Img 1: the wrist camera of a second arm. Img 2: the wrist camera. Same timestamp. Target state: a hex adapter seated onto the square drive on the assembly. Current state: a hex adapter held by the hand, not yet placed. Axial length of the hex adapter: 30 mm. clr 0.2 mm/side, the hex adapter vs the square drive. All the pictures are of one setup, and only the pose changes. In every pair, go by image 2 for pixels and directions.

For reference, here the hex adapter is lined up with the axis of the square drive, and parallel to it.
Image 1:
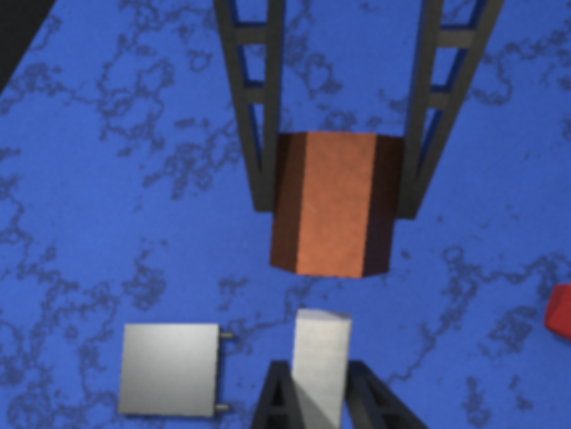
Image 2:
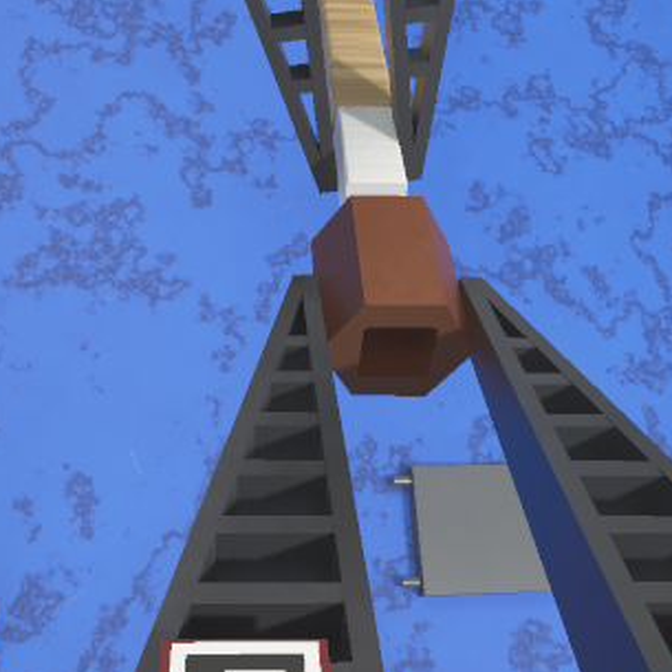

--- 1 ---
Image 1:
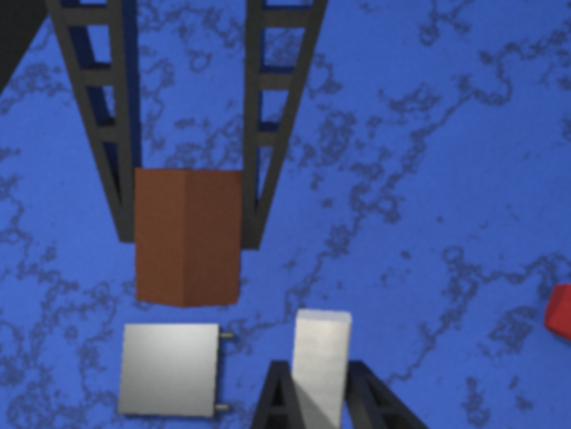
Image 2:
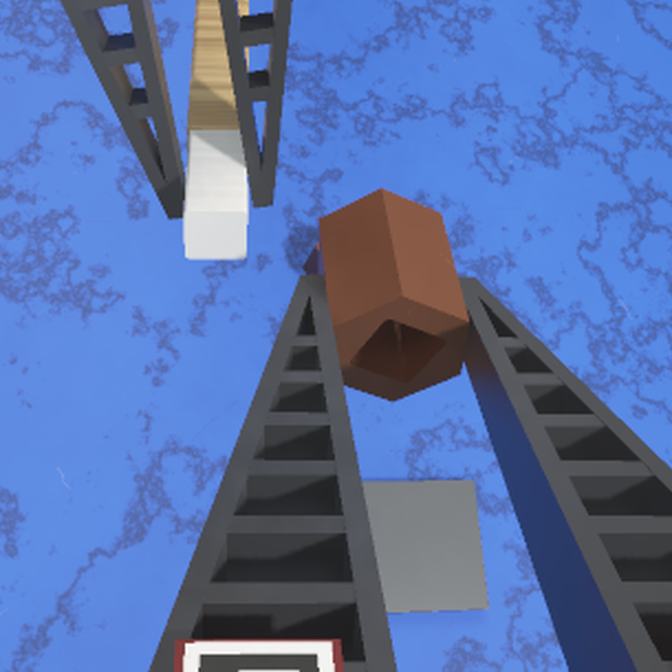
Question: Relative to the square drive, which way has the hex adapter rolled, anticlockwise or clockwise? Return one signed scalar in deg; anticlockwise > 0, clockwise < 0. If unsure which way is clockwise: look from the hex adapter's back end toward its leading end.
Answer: -26.2

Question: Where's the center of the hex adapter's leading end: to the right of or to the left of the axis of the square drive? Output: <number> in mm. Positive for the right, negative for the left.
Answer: 32.7

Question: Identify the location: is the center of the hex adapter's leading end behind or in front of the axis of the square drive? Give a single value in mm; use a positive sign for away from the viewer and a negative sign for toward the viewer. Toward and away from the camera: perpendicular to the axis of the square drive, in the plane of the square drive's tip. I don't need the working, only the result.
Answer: 2.4

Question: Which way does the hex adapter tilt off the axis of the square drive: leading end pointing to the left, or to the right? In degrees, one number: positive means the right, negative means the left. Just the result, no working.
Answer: -0.9

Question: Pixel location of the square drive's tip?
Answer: [215, 235]

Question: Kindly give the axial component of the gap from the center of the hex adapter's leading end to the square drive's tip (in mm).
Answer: 2.3

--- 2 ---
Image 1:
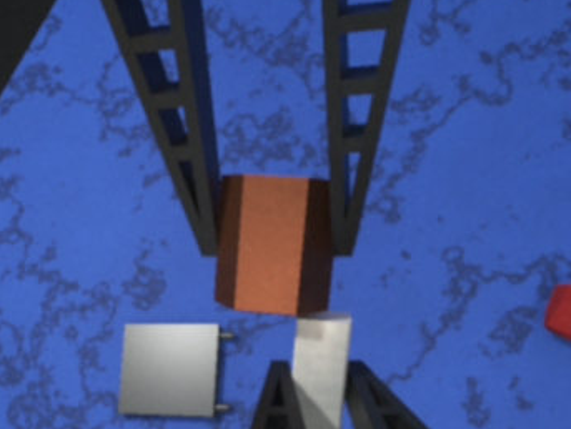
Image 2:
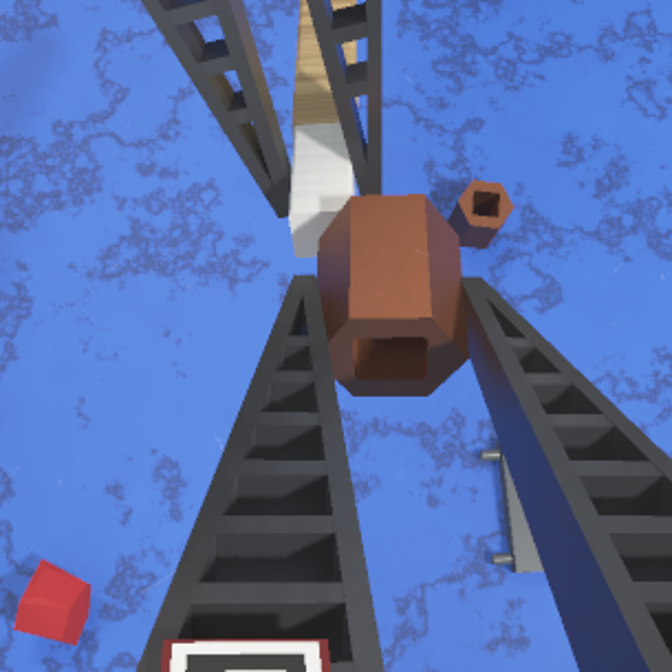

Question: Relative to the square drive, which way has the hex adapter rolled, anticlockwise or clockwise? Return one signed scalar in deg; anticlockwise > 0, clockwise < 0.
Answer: -1.9

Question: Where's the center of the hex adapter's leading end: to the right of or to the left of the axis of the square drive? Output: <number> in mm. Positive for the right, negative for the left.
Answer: 13.1

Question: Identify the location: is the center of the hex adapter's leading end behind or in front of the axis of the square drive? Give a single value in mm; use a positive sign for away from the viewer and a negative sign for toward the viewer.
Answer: -0.5

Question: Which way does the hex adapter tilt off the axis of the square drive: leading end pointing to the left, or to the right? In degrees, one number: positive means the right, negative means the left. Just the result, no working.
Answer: 0.6

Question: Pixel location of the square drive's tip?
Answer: [322, 234]

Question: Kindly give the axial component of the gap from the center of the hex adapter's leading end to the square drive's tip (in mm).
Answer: 1.3

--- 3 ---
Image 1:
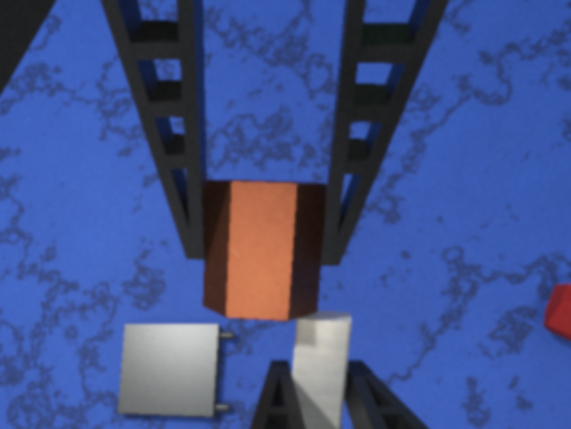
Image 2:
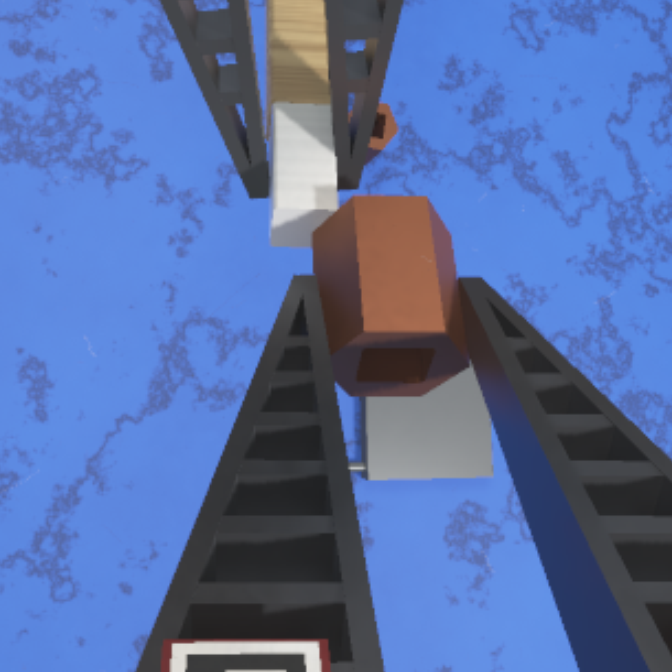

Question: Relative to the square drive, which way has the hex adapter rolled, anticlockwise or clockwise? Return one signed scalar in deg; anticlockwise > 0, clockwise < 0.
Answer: 1.9

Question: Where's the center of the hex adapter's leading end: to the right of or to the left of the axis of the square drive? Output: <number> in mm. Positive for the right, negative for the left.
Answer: 15.3

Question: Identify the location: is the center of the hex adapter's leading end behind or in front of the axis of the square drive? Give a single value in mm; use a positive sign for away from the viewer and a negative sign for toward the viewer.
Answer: 2.6

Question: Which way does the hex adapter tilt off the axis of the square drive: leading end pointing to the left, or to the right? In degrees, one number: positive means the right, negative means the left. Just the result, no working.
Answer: -0.5

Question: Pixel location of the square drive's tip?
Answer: [303, 228]

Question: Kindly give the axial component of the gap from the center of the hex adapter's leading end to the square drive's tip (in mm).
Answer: 0.3

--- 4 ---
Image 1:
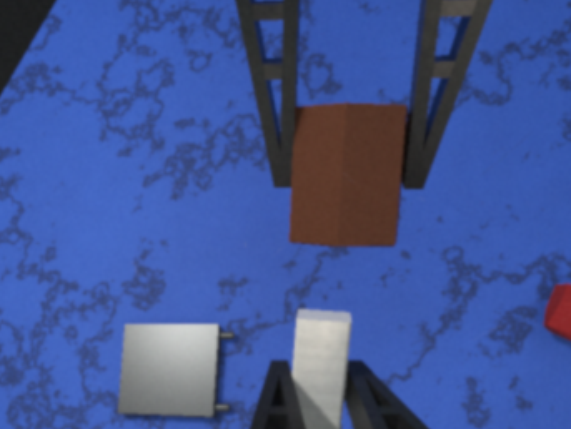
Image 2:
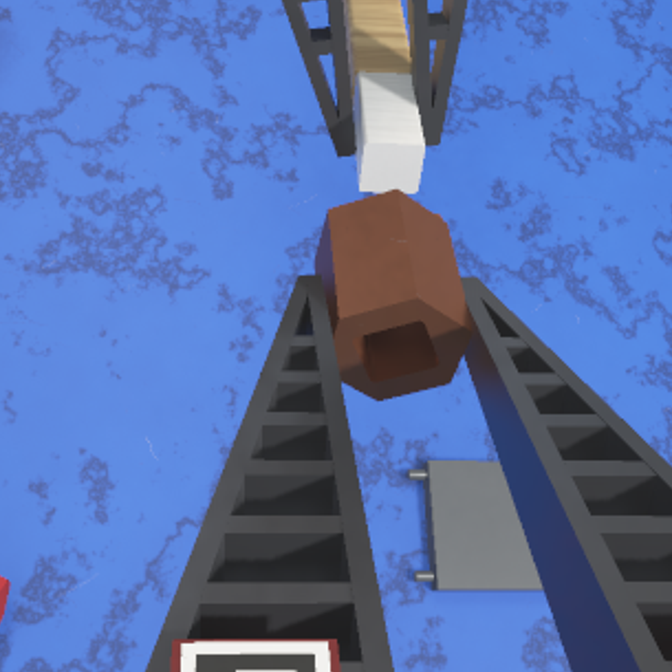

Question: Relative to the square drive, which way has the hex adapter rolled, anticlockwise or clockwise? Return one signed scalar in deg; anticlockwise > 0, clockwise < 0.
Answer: 22.5

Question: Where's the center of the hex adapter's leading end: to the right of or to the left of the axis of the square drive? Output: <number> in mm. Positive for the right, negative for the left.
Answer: -4.3

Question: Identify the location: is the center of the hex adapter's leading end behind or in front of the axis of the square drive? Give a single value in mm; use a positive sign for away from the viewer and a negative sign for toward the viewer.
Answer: 5.0

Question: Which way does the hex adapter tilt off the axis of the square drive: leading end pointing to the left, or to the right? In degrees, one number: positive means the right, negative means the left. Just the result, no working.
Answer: -1.6

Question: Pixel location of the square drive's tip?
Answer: [391, 168]

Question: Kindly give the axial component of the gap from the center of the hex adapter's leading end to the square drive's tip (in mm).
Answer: 17.0

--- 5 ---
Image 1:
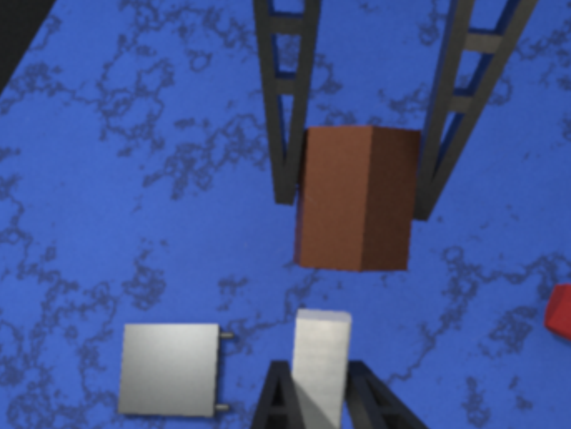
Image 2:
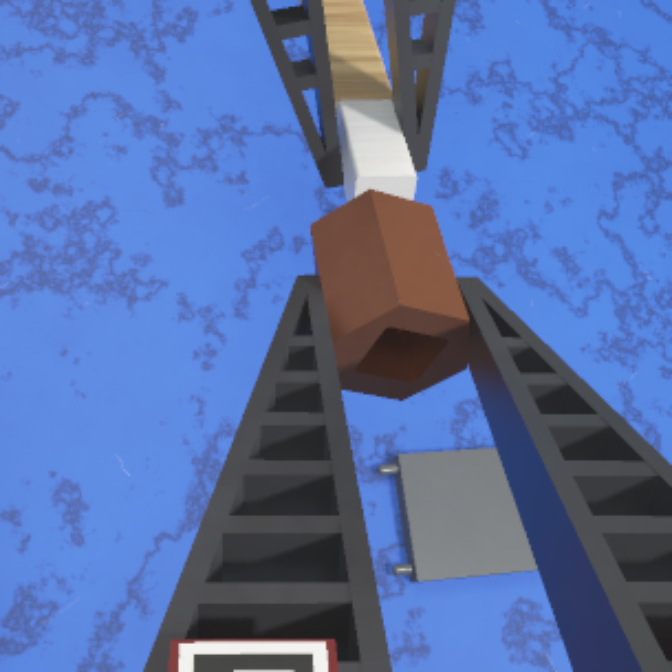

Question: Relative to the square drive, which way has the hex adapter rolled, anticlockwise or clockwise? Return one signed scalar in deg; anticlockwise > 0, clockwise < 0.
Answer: -21.4

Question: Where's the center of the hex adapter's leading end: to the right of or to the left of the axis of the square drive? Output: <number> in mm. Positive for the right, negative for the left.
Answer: -4.3

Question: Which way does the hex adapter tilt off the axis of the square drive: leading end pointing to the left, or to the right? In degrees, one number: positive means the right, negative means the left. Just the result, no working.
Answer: -0.1

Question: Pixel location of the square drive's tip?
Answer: [383, 200]

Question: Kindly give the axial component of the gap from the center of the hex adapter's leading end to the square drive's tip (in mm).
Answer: 11.9
